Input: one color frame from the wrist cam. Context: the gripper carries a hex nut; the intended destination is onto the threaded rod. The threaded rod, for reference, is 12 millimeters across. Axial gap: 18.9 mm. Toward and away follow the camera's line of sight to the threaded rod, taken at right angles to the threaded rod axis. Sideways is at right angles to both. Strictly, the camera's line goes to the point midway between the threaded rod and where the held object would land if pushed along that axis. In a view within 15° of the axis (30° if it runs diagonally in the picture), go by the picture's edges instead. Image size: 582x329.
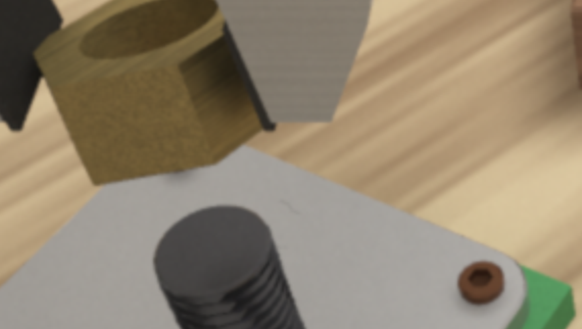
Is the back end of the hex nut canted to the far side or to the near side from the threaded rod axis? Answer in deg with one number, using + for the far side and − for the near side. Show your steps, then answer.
If it were straight, the hex nut would be seen about 46° from end-on
It's seen about 66° from end-on
Its back end leans 66 - 46 = 20° to the far side, so its bottom points to the near side
=> 20
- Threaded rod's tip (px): (211, 247)
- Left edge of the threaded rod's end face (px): (154, 270)
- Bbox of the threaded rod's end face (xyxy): [152, 203, 269, 293]
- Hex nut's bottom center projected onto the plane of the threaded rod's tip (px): (235, 247)
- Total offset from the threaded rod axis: 2.5 mm
